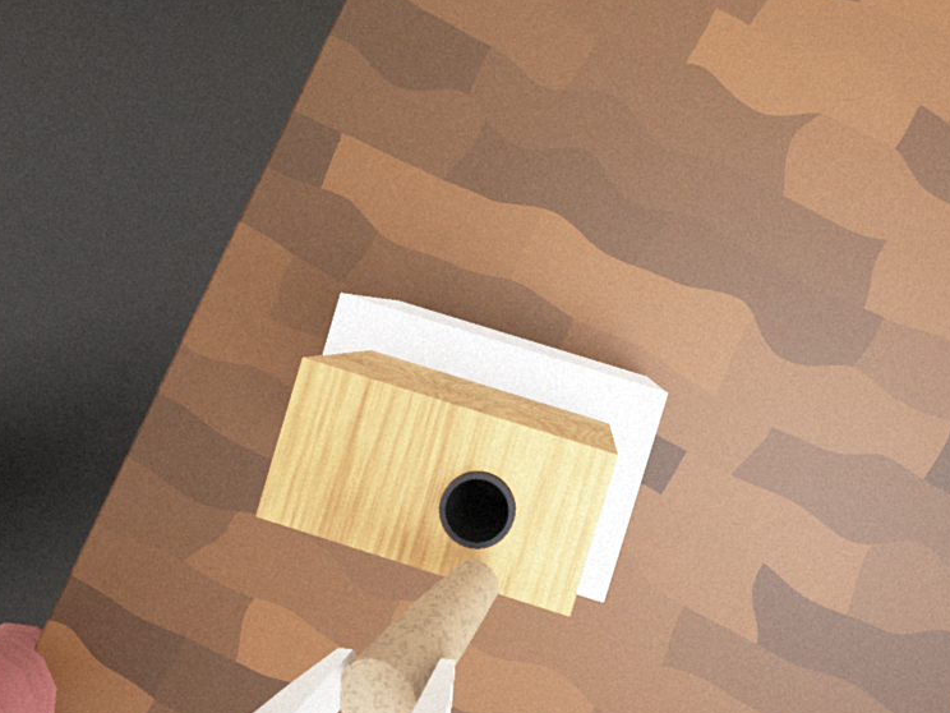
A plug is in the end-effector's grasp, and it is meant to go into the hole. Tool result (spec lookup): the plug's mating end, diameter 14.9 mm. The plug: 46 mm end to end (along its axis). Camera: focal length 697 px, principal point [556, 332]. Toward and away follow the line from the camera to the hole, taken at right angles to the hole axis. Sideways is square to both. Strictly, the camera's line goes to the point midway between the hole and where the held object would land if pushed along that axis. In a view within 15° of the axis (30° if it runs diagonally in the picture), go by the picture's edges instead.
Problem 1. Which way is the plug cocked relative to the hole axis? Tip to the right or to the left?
Right
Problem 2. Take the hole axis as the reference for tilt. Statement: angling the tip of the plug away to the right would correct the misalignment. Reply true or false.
false
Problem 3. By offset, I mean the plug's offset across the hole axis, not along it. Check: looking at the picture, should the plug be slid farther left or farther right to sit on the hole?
Farther left
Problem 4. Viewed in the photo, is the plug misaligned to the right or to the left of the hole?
Right
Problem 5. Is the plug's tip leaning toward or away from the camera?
It's leaning toward the camera.
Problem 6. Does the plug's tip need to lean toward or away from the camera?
It needs to lean away from the camera.
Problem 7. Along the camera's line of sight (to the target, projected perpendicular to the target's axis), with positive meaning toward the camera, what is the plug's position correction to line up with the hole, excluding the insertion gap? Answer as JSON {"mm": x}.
{"mm": 14.4}
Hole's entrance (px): [476, 510]
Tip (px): [475, 583]
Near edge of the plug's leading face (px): [484, 563]
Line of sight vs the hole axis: 17.1°
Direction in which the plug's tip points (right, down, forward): [0.27, -0.11, 0.96]
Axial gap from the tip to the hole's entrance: 4.7 mm
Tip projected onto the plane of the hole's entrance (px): [478, 576]
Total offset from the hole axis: 16.2 mm
